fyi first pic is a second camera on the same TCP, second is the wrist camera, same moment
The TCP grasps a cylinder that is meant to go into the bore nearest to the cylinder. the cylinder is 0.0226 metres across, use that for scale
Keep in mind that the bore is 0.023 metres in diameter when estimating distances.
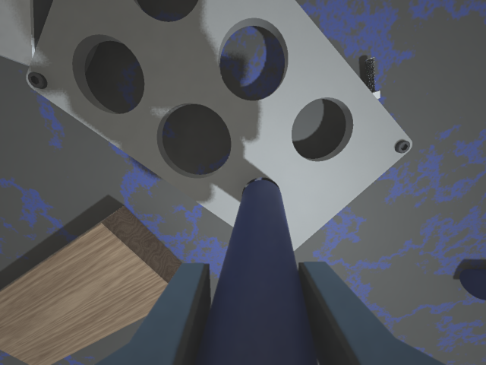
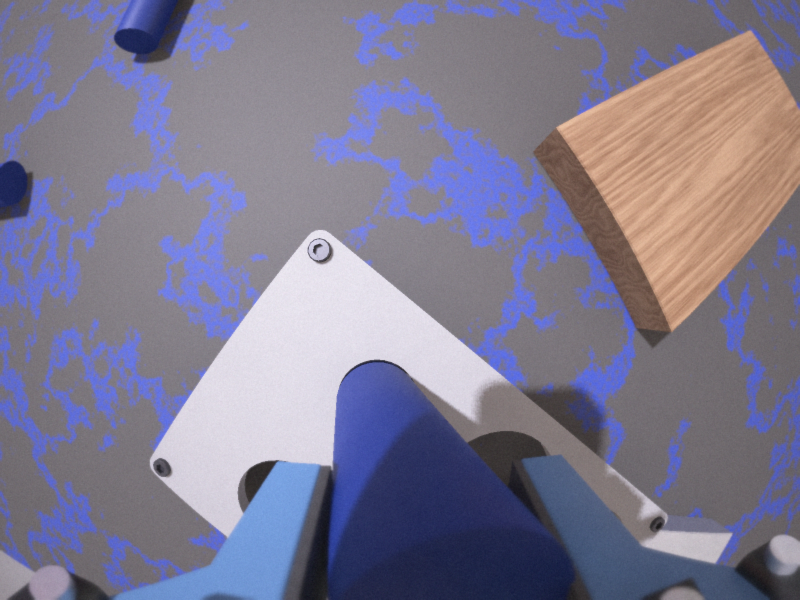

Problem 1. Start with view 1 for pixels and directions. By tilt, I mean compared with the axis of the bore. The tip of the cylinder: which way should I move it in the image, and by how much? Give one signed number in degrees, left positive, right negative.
7.3°

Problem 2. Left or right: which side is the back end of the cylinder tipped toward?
Left
